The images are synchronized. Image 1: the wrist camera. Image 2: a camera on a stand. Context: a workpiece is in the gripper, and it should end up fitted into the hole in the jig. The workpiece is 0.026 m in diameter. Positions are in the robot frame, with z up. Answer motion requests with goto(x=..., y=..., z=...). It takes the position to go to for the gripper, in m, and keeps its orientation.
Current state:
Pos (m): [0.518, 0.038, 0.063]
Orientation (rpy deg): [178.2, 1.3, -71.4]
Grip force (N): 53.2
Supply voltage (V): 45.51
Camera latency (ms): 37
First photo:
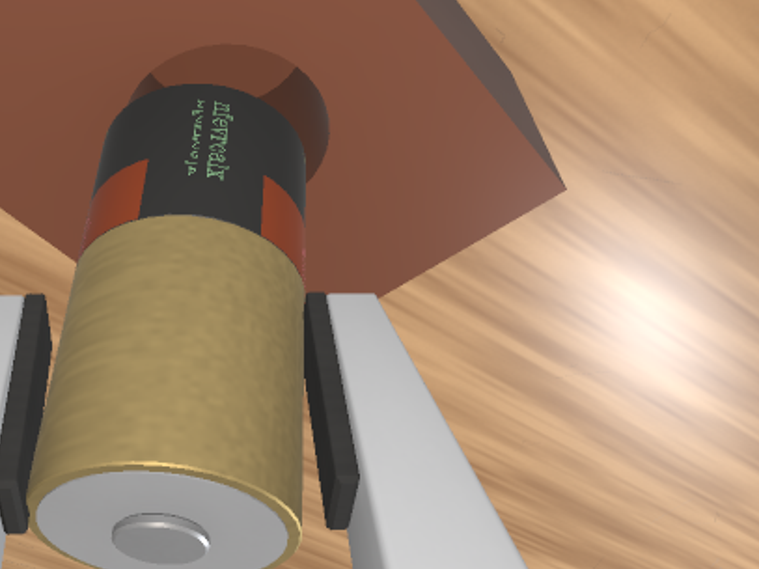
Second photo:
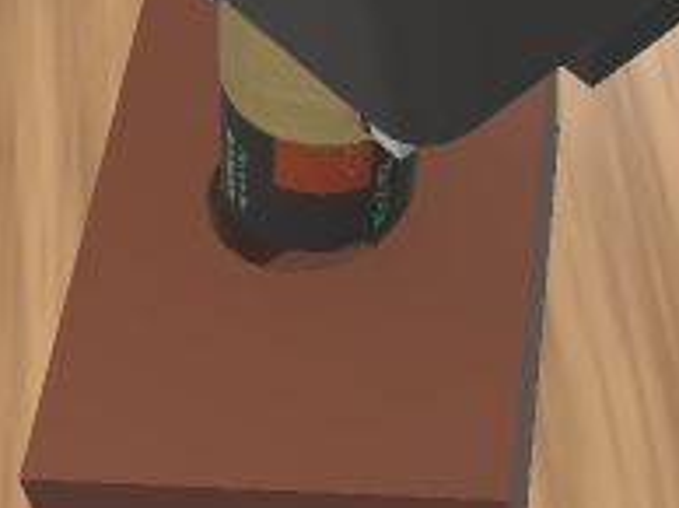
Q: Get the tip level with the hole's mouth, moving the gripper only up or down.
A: goto(x=0.518, y=0.038, z=0.058)
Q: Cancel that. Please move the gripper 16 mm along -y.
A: goto(x=0.518, y=0.022, z=0.063)
